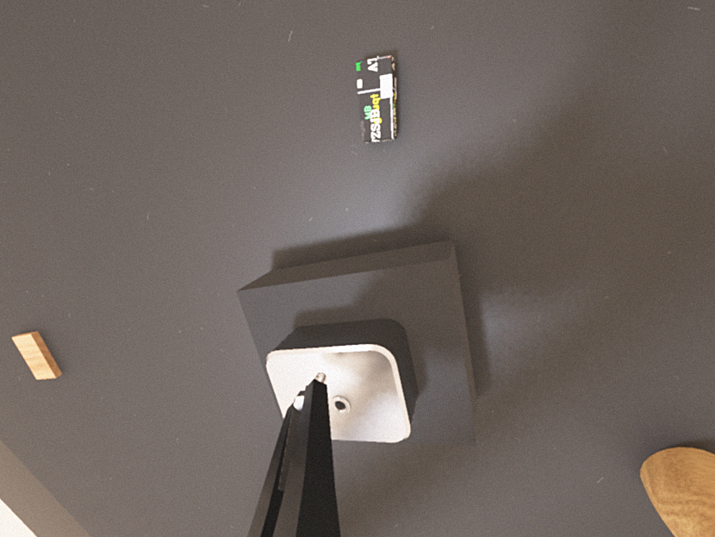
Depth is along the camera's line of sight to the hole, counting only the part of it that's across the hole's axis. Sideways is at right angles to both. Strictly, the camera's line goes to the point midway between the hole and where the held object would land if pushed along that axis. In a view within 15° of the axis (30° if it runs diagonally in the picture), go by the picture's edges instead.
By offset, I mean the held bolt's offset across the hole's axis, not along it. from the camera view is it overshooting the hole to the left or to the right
to the left

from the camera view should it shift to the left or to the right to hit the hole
to the right

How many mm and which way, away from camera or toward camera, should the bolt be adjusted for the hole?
16.9 mm away from the camera.

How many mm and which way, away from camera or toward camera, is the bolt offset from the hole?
16.9 mm toward the camera.

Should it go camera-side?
No.
